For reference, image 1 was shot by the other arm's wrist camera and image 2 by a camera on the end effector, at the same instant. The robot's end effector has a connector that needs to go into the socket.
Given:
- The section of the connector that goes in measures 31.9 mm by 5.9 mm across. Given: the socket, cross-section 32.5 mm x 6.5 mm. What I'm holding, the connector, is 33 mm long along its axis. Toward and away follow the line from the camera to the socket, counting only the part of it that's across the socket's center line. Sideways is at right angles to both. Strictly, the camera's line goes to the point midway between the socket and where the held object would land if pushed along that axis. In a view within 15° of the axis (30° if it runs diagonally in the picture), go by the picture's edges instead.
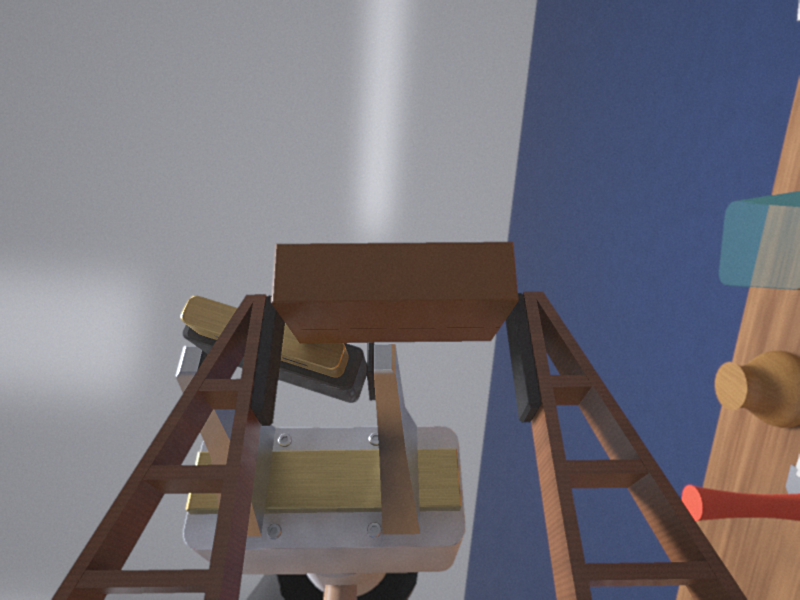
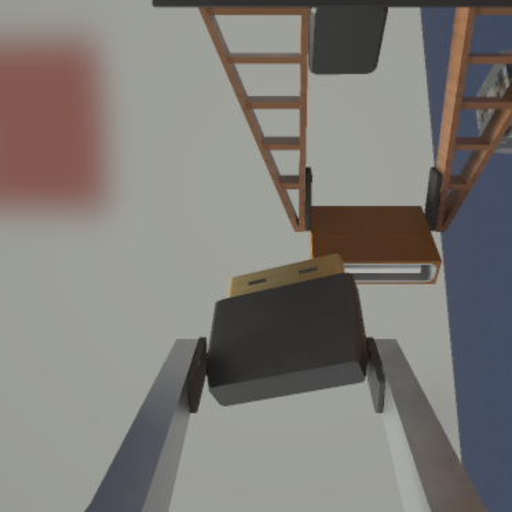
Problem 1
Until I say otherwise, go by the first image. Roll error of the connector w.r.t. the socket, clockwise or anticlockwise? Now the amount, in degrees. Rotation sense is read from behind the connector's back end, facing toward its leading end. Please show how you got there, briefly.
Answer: Across its leading end, its midline runs from (256, 345) to (268, 317)
Matched to the socket, that would run from (260, 346) to (263, 316)
So it's rolled about 18° anticlockwise
Final answer: anticlockwise, 18°

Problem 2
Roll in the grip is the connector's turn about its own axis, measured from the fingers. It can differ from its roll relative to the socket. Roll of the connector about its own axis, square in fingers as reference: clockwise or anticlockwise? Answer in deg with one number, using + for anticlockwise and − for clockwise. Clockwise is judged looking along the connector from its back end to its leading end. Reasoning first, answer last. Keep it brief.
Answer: Across its leading end, its midline runs from (256, 345) to (268, 317)
Square in the fingers, that would run from (260, 346) to (263, 316)
So it's rolled about 18° anticlockwise
Final answer: +18
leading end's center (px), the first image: (262, 331)
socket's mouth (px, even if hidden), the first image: (395, 318)
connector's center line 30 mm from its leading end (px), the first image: (291, 364)
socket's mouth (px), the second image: (375, 272)
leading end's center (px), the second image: (286, 272)
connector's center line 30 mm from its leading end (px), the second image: (285, 373)
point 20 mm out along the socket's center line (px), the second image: (388, 334)
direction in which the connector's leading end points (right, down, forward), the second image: [0.00, -0.59, 0.81]
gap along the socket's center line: 1.5 mm
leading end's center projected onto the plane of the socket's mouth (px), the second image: (286, 268)
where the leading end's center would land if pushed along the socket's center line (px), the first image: (260, 329)

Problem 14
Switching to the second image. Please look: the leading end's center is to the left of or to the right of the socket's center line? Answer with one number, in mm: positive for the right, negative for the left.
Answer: -24.6

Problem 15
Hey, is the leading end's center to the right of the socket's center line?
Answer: no
